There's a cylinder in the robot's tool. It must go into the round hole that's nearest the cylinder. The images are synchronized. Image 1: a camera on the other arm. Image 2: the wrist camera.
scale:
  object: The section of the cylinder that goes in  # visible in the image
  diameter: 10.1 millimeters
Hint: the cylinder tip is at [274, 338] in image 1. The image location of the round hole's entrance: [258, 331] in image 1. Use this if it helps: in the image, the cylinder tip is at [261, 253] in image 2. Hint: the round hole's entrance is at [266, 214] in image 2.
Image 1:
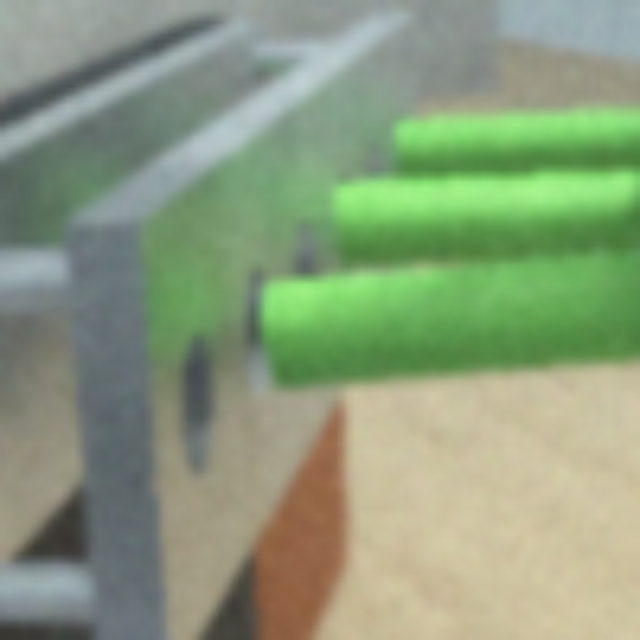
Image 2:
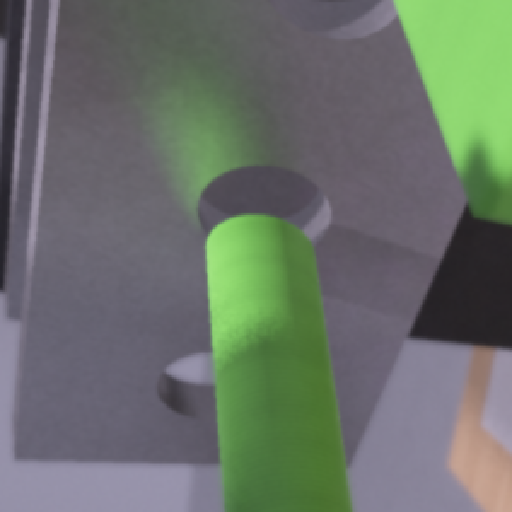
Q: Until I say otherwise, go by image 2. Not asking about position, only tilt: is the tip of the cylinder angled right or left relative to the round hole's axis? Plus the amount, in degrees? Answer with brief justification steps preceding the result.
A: Tip at [261, 253]
30 mm back along its center line: [286, 476]
If it were straight, that would be at [311, 477]
The difference has a component of 24.6 px left
At about 12.16 px/mm, that's 24.6 / 12.16 = 2.0 mm
Its tail end leans asin(2.0 / 30) = 4° that way, so its tip points right
Final answer: right, 4 degrees
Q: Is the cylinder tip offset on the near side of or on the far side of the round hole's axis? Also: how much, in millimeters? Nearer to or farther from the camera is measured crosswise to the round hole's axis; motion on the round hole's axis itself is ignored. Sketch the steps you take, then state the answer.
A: Image 2: tip at [261, 253], round hole at [266, 214]
Image 1: tip at [274, 338], round hole at [258, 331]
Let g be the gap along the axis, d the offset away from image 2's camera, and s the offset to the right in image 2
s ≈ -1.2 mm
In image 2 it looks 3.9 mm out along the axis: 0.65 g + 0.76 d + 0.01 s = 3.9
In image 1 it looks 1.6 mm out along the axis: 0.98 g - 0.16 d + 0.11 s = 1.6
Solving: g = 2.3 mm, d = 3.2 mm
Final answer: far side, 3.2 mm
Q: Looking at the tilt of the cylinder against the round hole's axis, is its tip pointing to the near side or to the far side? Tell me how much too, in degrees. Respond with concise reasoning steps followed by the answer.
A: Tip at [261, 253]
30 mm back along its center line: [286, 476]
If it were straight, that would be at [311, 477]
The difference has a component of 4.3 px to the near side
At about 6.45 px/mm, that's 4.3 / 6.45 = 0.7 mm
Its tail end leans asin(0.7 / 30) = 1° that way, so its tip points to the far side
Final answer: far side, 1 degree
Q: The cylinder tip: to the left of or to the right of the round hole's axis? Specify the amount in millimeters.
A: left, 1.2 mm
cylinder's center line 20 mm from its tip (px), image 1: [485, 320]
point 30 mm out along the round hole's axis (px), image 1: [573, 325]
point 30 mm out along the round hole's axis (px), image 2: [317, 435]
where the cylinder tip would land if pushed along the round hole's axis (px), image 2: [258, 238]
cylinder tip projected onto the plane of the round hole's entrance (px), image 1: [251, 338]
